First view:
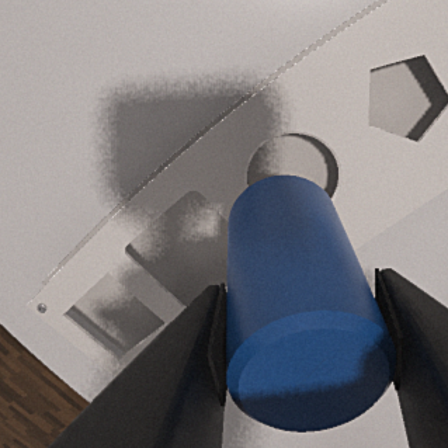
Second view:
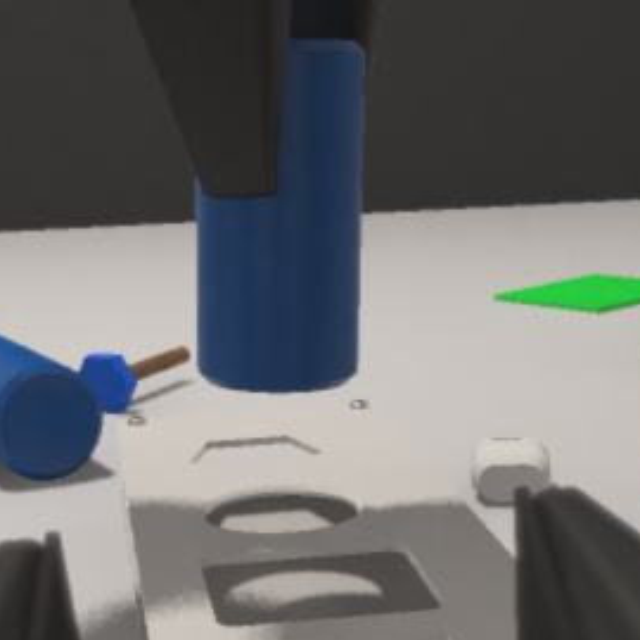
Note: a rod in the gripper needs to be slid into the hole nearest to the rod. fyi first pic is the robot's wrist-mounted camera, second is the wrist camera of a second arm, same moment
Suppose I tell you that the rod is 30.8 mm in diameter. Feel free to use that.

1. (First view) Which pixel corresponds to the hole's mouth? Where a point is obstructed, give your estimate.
(293, 178)

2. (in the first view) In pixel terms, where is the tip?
(282, 222)

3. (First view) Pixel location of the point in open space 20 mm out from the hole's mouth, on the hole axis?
(297, 201)

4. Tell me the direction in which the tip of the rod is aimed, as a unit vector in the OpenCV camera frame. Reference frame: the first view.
[-0.11, -0.59, 0.80]

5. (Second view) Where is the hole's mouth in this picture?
(281, 508)

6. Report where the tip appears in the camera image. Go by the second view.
(277, 380)

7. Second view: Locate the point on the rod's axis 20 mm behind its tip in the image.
(278, 274)

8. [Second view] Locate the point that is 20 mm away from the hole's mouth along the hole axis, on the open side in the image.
(276, 409)

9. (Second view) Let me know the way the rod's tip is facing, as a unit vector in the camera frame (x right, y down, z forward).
[0.00, 0.96, 0.29]

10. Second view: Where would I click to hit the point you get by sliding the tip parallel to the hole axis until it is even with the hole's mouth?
(283, 516)

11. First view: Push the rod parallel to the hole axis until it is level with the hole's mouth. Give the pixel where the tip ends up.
(278, 188)

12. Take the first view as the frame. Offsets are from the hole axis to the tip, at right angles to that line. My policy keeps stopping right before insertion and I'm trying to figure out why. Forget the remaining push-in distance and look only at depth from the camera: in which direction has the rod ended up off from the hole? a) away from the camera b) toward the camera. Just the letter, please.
a

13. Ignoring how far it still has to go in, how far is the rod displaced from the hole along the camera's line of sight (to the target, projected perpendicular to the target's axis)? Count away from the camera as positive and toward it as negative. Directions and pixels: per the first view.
+2.7 mm

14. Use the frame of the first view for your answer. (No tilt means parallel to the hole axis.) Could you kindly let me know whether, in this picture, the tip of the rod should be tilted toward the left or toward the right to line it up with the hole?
The tip should be tilted toward the right.

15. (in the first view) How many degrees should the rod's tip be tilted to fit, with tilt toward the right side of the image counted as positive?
2°

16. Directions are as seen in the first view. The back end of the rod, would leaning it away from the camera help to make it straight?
No

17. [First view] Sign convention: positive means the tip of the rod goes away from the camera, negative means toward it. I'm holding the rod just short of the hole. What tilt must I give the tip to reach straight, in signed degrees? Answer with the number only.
2
